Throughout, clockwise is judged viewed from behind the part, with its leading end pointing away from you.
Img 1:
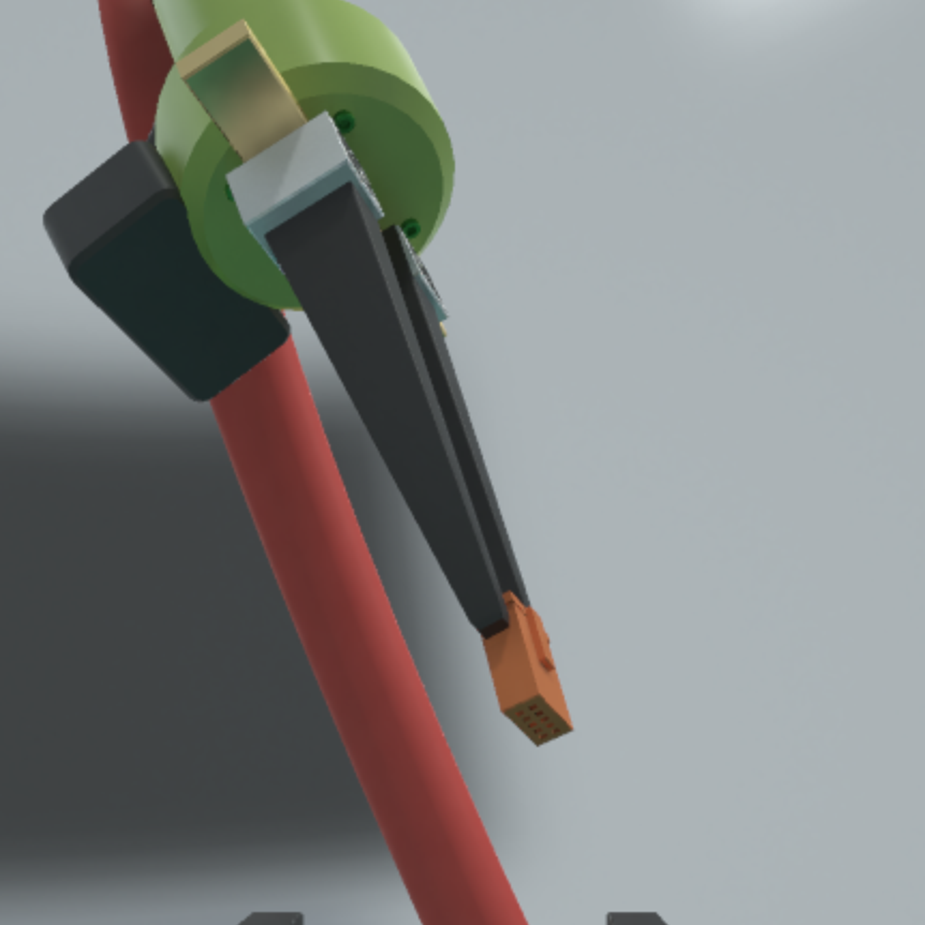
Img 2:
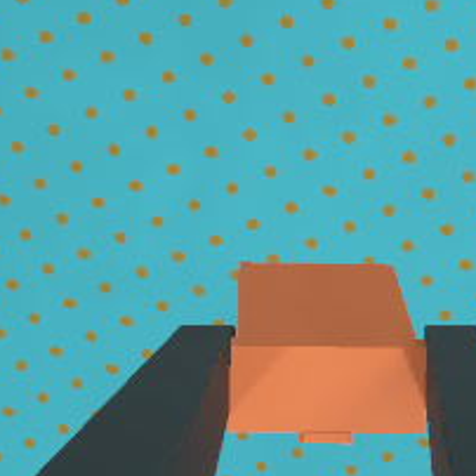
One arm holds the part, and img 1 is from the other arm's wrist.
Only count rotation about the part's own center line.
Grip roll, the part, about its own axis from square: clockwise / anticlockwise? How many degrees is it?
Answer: 3 degrees clockwise
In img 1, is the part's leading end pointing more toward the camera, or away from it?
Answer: Toward
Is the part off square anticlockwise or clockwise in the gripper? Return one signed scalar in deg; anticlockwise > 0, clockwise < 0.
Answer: -3
